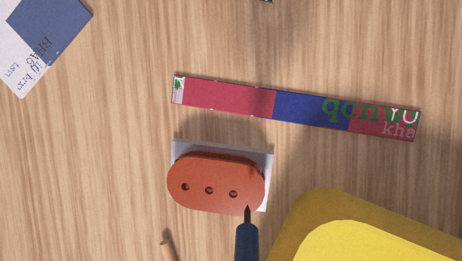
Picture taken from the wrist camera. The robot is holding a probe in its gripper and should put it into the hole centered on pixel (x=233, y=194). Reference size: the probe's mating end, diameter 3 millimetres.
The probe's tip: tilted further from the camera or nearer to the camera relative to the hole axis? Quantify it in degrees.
nearer, 9°
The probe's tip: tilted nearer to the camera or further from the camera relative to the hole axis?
nearer
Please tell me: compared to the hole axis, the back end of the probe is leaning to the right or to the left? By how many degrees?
right, 5°
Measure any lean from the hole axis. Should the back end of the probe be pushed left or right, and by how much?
Left, 5°
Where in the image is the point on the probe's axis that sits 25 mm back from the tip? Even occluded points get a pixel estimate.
[246, 248]
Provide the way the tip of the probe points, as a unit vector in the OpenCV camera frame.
[0.07, -0.41, 0.91]
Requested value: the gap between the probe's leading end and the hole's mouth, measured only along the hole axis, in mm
9.2 mm
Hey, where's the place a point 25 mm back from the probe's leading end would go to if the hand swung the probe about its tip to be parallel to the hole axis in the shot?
[242, 239]
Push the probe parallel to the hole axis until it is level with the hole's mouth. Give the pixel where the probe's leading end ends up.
[248, 195]
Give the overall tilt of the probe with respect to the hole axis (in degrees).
11°
